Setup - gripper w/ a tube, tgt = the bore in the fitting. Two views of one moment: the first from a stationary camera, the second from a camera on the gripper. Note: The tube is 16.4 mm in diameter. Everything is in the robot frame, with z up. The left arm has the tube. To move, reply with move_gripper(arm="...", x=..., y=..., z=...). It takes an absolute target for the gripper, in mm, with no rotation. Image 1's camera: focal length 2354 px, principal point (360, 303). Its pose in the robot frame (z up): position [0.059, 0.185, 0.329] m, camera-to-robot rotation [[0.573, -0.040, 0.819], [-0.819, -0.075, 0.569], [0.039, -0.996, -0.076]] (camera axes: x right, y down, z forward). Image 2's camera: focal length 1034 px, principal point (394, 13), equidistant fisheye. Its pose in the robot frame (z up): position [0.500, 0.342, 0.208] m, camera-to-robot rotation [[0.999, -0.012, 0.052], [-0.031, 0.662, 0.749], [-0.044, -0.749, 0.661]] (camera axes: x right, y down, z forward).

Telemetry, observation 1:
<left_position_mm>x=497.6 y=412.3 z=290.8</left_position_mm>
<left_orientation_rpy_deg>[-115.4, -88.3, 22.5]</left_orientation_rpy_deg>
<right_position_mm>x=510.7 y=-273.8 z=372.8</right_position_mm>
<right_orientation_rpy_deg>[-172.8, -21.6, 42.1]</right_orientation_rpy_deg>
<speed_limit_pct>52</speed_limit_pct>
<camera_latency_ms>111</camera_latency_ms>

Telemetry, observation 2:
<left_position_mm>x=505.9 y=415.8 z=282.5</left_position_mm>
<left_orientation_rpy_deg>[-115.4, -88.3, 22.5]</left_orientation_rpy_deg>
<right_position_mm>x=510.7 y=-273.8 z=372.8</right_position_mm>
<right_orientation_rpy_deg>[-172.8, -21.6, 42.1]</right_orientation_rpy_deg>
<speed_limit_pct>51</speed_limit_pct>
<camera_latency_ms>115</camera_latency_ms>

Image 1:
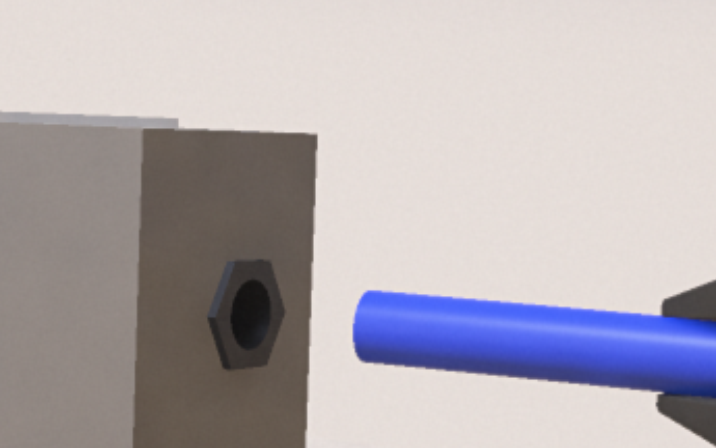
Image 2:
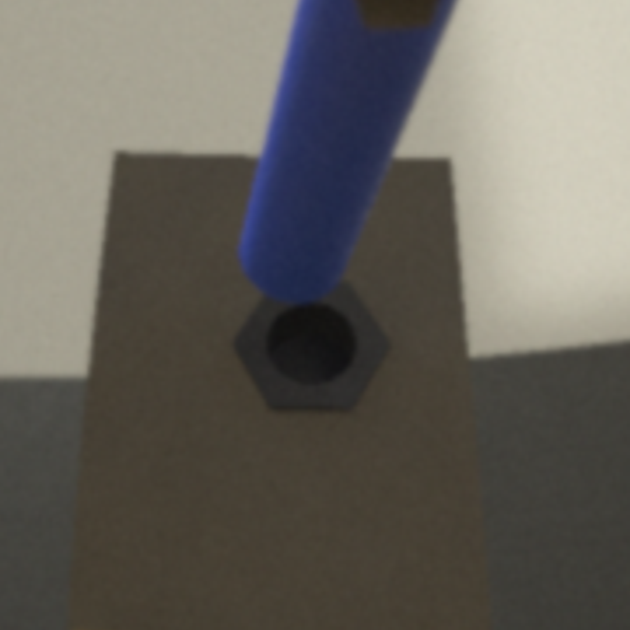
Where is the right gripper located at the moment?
x=510.7 y=-273.8 z=372.8
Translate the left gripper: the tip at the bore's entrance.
move_gripper(arm="left", x=507.5, y=450.0, z=282.4)
